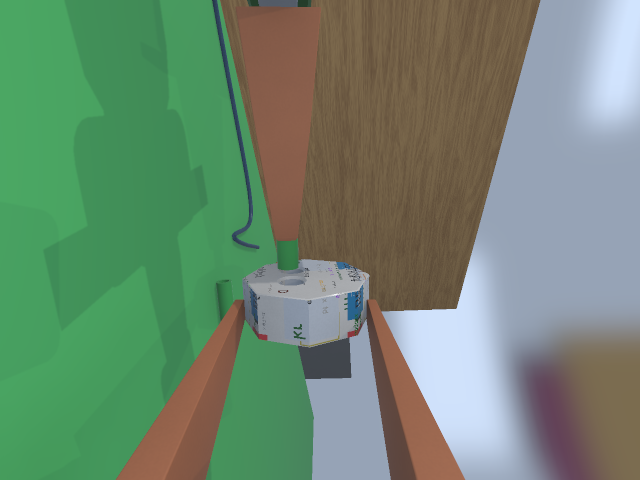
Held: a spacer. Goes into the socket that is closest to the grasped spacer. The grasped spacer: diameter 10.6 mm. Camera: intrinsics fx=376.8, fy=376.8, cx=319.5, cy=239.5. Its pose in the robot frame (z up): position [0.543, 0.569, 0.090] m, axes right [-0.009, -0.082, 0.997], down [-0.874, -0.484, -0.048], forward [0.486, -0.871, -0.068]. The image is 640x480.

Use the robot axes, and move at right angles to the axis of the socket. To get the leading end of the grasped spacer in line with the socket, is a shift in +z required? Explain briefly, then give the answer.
Move right ≈ 2.0 mm, along [0.06, -0.14, 0.99]
Move away from the camera ≈ 0.2 mm, along [0.66, -0.74, -0.14]
z: 2.0 × 0.99 + 0.2 × -0.14 = 2.0 mm
So: yes

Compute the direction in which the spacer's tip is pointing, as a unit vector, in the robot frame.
[-0.75, -0.66, -0.05]

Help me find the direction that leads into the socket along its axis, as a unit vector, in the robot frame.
[-0.75, -0.66, -0.05]

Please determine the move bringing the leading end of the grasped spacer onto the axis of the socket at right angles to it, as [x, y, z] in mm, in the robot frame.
[0.2, -0.4, 1.9]
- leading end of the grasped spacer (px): (288, 267)
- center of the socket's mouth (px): (292, 269)
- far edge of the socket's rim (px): (291, 266)
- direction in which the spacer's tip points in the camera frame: [0.01, 0.98, 0.22]
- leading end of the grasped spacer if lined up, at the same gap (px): (292, 266)
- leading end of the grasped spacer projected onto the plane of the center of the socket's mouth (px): (288, 269)
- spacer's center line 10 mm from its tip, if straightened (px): (287, 247)
